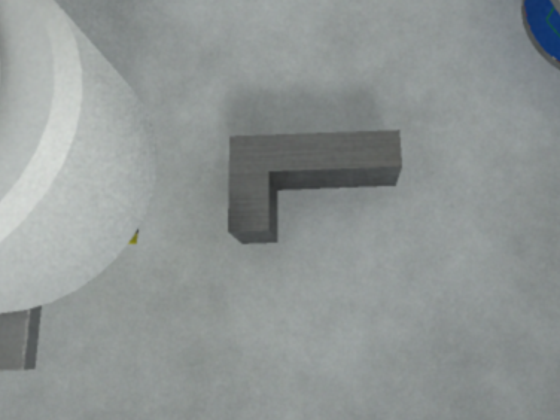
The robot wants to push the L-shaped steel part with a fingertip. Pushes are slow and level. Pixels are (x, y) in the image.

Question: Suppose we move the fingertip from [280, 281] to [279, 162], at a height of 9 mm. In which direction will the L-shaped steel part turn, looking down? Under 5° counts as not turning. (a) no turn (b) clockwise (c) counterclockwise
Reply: b

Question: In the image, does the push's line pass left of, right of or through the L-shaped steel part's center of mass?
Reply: Left of it

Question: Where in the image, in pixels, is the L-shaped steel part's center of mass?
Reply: [301, 174]

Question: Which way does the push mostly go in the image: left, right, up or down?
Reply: up
